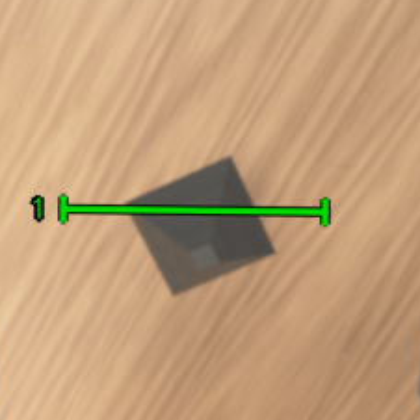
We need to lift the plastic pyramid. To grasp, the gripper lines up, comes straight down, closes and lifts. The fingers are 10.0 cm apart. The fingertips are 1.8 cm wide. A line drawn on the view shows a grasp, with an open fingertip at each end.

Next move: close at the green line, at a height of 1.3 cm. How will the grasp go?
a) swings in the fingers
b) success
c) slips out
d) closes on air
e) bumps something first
c
